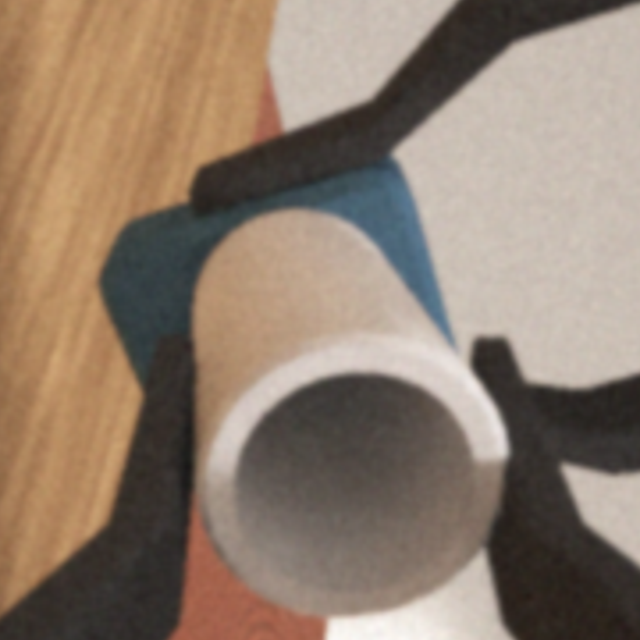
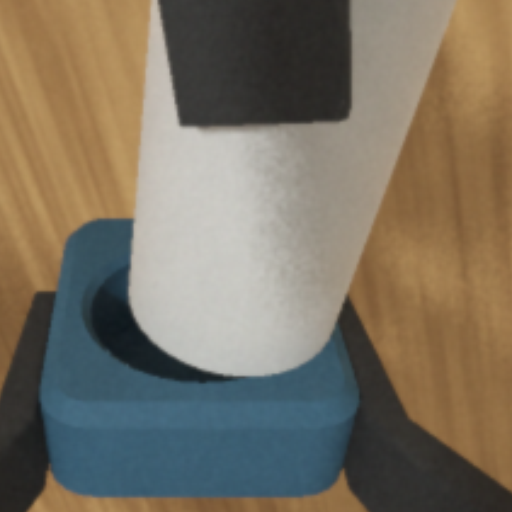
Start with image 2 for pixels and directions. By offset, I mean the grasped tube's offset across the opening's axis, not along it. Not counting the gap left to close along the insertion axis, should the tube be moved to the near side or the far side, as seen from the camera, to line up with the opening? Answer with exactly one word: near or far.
far

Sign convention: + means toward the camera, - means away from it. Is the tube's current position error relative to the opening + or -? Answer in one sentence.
The error is +.

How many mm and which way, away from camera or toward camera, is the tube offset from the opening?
1.1 mm toward the camera.

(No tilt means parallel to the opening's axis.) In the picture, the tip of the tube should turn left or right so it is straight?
right

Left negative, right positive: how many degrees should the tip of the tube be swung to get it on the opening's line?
5°

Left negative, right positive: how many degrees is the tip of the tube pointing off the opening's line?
-5°

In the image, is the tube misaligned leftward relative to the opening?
No

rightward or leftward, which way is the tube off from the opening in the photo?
rightward

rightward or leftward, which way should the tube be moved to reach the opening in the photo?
leftward

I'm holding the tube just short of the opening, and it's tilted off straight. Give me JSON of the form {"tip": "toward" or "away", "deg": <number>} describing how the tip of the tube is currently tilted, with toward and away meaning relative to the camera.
{"tip": "away", "deg": 6}

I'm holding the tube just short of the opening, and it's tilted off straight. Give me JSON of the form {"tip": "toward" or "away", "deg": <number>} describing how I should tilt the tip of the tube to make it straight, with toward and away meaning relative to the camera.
{"tip": "toward", "deg": 6}

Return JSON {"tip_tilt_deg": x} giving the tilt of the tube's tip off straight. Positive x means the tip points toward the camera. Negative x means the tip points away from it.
{"tip_tilt_deg": -6}
